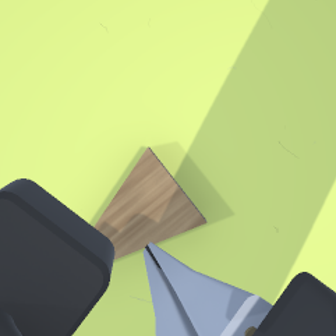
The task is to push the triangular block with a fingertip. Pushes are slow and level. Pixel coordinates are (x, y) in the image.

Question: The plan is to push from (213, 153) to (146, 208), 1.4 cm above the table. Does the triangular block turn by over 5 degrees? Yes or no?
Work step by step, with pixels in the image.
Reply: In the image, it goes mostly left.
The center of mass is at (138, 215).
The push's line passes through the center of mass.
Pushing left, through the center of mass, slides it with almost no turn.
Answer: No
